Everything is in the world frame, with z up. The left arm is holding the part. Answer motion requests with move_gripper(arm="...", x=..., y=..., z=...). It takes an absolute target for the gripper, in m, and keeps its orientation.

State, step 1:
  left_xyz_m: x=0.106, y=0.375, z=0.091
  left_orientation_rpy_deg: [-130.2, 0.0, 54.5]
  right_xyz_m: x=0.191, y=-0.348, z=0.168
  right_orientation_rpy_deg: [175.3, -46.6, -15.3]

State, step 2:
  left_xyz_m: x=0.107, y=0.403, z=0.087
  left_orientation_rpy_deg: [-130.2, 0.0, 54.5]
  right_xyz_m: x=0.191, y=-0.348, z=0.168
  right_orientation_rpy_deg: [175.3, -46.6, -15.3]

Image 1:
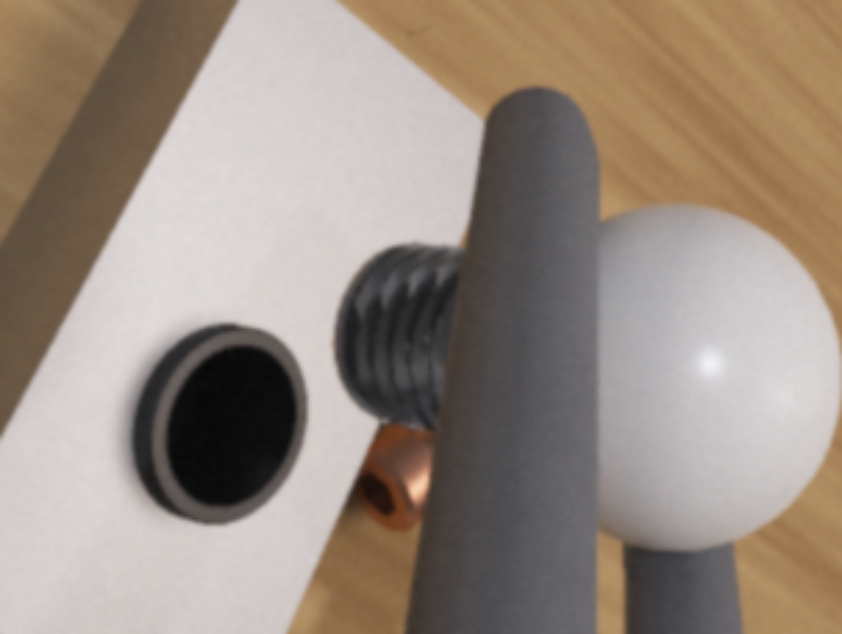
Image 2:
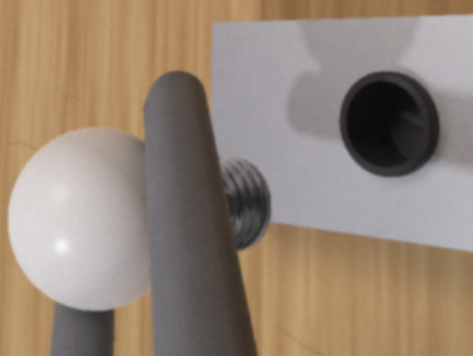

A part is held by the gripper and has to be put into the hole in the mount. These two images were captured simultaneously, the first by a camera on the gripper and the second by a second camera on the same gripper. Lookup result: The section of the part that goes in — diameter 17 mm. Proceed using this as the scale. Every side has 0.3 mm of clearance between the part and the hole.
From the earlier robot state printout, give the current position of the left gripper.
x=0.107, y=0.403, z=0.087

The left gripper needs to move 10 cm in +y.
move_gripper(arm="left", x=0.107, y=0.503, z=0.087)

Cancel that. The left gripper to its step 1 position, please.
move_gripper(arm="left", x=0.106, y=0.375, z=0.091)
